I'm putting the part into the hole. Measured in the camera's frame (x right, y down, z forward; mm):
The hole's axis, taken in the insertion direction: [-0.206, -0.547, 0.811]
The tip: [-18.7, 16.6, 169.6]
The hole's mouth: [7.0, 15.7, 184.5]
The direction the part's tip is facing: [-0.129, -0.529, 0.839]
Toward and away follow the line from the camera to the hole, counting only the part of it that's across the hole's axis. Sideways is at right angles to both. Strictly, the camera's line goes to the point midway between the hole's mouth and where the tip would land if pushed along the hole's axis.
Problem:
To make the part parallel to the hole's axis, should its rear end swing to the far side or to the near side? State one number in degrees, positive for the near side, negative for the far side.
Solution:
-2.6

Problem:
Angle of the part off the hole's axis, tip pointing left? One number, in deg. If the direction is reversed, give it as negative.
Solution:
-4.0

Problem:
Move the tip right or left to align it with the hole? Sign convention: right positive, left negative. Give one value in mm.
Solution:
+25.7

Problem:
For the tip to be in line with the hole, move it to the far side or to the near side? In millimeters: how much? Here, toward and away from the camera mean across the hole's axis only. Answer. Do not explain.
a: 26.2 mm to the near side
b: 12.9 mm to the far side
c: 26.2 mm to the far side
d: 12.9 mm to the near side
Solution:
b
